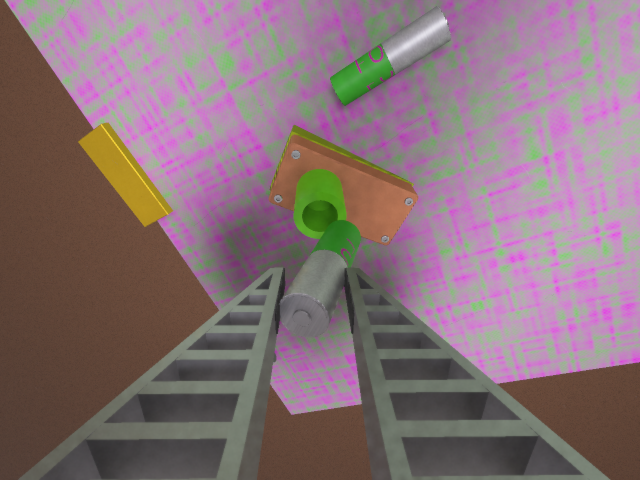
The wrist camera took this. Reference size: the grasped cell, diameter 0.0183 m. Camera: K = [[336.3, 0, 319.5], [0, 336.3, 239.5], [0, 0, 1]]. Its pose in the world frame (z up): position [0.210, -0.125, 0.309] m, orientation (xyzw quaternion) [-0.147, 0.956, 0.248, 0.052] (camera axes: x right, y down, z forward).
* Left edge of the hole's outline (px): (302, 218)

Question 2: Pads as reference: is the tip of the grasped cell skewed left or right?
Right

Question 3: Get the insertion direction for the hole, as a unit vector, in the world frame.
[0.20, -0.03, -0.98]
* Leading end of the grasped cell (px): (343, 236)
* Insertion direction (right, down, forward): [-0.01, -0.54, 0.84]

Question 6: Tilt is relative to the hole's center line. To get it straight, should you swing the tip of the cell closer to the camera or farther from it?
closer

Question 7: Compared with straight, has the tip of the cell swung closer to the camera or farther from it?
farther

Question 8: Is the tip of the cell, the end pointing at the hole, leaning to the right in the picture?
Yes

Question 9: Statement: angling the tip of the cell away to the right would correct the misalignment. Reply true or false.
false
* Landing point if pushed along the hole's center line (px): (341, 221)
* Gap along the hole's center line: 15.3 mm

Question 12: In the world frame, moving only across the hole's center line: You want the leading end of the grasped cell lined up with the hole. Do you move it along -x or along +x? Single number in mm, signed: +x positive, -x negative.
11.5

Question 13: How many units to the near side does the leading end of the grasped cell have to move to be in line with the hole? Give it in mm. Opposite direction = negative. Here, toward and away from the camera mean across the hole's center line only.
4.2

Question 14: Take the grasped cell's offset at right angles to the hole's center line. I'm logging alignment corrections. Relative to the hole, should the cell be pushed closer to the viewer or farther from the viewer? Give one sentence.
It should be pushed closer to the viewer.
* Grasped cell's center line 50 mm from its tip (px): (315, 291)

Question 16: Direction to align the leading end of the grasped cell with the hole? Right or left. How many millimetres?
Left, 11.0 mm

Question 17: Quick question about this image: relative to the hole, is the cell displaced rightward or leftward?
It's displaced rightward.
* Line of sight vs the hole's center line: 28°
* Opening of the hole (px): (320, 216)
